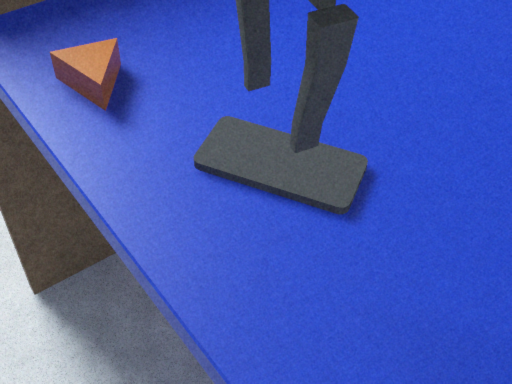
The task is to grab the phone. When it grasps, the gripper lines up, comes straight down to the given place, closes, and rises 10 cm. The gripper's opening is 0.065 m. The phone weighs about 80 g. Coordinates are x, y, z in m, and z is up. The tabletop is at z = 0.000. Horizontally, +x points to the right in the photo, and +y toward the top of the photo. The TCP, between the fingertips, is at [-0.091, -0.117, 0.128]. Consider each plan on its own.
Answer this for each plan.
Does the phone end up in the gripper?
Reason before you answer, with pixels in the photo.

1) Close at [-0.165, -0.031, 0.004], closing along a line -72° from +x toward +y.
Open fingertips: [184, 132] and [201, 178]
Their height above the table: 0.004 m
Way in: clear.
The fingers overlap it by 0.005 m from their tips.
They meet a corner or a slope.
That's too steep for friction to hold.
Answer: No.

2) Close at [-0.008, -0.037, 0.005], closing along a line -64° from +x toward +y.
Open fingertips: [341, 140] and [378, 184]
Their height above the table: 0.005 m
Way in: clear.
The fingers overlap it by 0.004 m from their tips.
They meet a corner or a slope.
That's too steep for friction to hold.
Answer: No.
